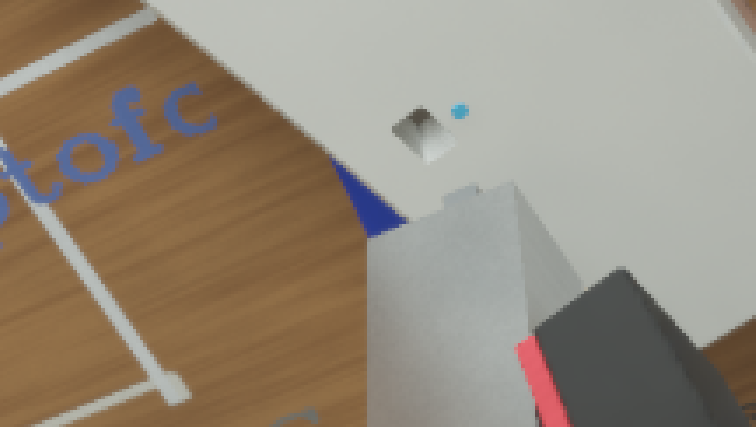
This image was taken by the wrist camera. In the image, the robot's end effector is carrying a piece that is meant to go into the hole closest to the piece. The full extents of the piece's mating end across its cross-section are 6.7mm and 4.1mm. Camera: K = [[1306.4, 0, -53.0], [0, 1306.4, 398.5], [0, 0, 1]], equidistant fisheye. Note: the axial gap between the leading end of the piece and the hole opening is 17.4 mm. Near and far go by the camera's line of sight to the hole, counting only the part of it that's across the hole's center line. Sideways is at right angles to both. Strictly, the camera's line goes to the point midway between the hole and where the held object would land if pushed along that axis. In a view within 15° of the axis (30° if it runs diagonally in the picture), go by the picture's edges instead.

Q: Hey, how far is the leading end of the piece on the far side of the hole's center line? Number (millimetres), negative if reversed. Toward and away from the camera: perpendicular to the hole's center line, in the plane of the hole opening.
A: -3.2
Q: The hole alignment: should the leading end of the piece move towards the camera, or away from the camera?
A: away
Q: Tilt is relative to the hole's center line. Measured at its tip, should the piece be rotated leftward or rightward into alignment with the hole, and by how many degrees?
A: Leftward, 8°
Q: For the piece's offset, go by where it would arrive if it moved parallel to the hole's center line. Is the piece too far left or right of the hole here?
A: right
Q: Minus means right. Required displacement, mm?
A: 3.0 mm
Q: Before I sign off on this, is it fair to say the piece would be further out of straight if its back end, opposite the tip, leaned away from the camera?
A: Yes
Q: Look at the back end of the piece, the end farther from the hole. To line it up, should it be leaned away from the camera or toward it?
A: Toward it
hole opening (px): (425, 135)
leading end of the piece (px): (473, 207)
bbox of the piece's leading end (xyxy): [441, 180, 503, 232]
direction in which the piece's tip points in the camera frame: [0.20, -0.81, 0.56]
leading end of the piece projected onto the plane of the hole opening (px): (443, 108)
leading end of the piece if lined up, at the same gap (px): (452, 235)
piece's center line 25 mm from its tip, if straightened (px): (520, 386)
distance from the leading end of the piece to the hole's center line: 4.4 mm
